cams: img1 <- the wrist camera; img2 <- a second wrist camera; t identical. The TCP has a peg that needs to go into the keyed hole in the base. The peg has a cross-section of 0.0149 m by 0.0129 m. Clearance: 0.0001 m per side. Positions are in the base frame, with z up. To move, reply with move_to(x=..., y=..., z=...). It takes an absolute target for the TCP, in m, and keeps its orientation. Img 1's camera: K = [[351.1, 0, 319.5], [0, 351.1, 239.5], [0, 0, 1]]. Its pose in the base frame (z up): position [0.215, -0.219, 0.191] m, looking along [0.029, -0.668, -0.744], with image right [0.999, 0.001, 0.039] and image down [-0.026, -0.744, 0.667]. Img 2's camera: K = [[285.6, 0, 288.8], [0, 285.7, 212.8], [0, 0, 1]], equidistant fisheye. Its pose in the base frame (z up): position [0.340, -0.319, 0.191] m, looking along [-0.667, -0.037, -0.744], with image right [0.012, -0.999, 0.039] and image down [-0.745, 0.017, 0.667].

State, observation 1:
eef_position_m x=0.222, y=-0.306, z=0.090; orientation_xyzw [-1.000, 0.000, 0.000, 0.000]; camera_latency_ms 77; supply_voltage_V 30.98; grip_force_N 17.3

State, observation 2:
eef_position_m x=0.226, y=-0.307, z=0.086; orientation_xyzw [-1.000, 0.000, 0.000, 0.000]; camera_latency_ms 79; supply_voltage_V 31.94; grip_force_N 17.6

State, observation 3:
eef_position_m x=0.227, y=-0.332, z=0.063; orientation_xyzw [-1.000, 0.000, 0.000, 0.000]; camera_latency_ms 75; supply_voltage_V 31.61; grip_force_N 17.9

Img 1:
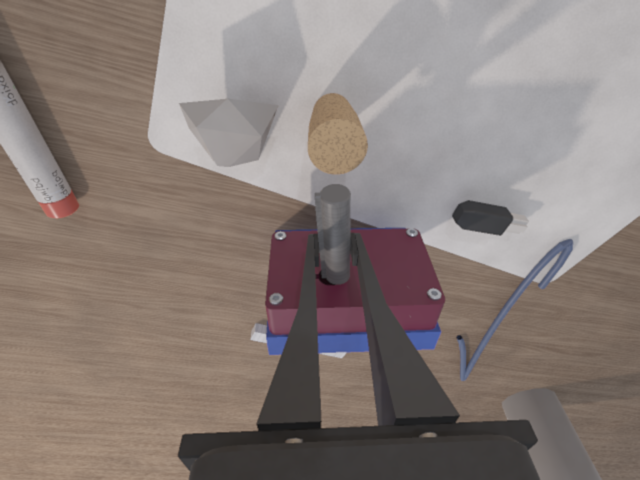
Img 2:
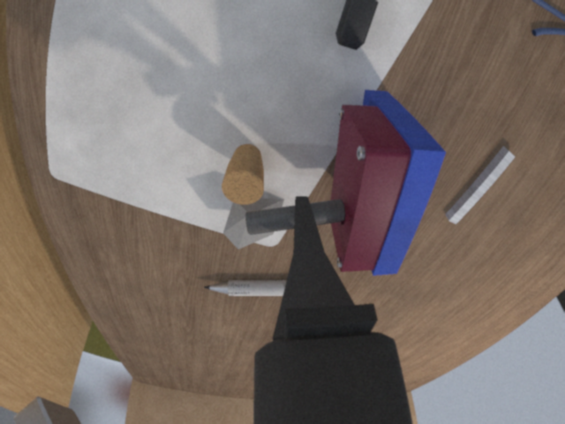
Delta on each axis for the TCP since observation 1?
x=0.005, y=-0.026, z=-0.027

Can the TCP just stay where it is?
move_to(x=0.227, y=-0.332, z=0.063)

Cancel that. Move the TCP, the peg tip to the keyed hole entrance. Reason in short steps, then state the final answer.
Now at x=0.227, y=-0.332, z=0.063
Move by x=-0.004, y=-0.001, z=0.000
x: 0.227 - 0.004 = 0.223
y: -0.332 - 0.001 = -0.333
z: 0.063 + 0.000 = 0.063
Answer: move_to(x=0.223, y=-0.333, z=0.063)
